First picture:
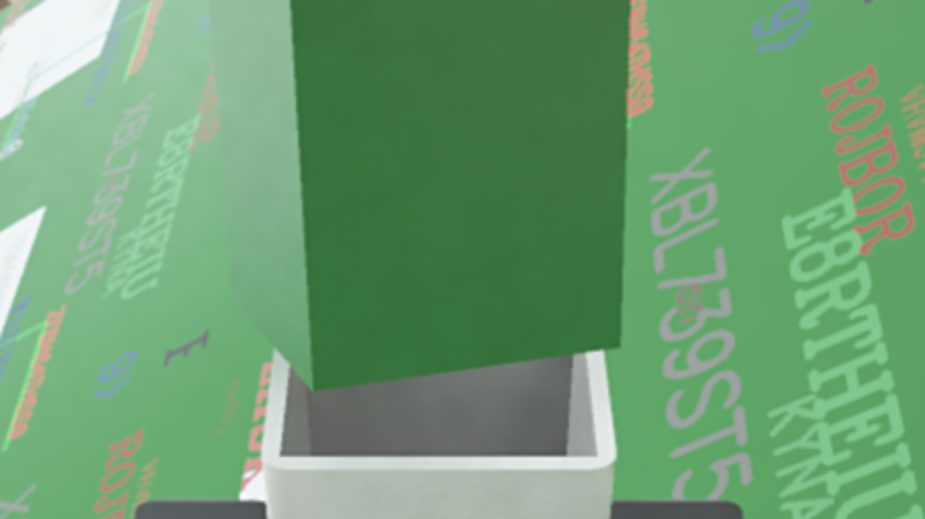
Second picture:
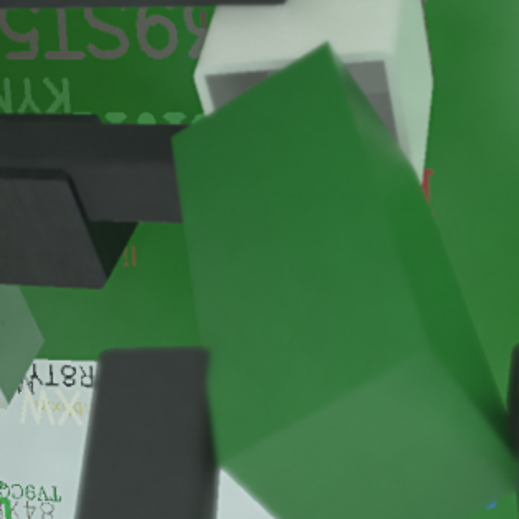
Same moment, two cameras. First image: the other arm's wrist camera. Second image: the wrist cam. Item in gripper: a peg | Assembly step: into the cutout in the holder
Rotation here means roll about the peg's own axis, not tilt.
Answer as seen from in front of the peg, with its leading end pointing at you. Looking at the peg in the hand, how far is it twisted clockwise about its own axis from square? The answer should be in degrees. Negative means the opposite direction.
29
